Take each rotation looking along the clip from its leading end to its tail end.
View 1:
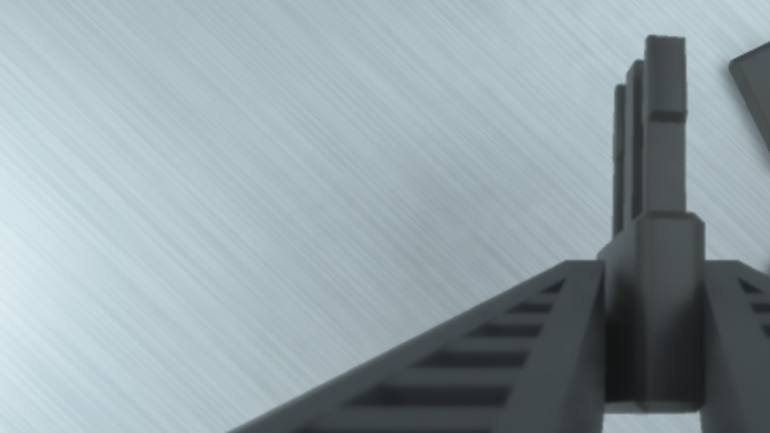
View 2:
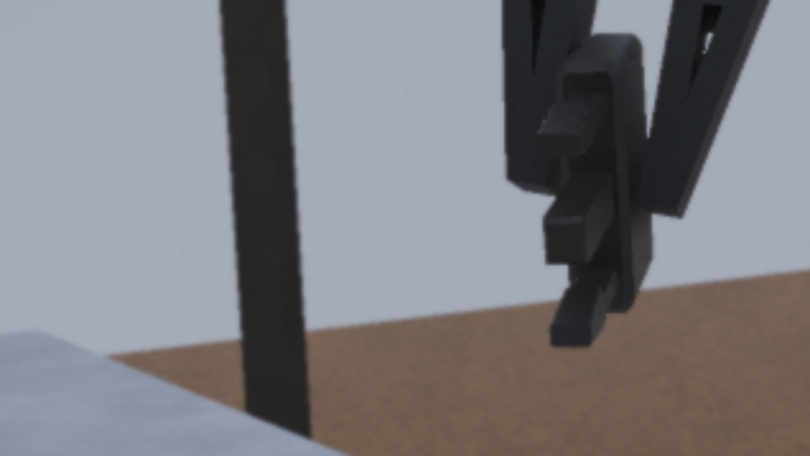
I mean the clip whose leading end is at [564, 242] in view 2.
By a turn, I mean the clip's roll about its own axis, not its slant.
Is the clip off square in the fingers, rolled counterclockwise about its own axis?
Yes

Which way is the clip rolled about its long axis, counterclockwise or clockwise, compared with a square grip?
Counterclockwise
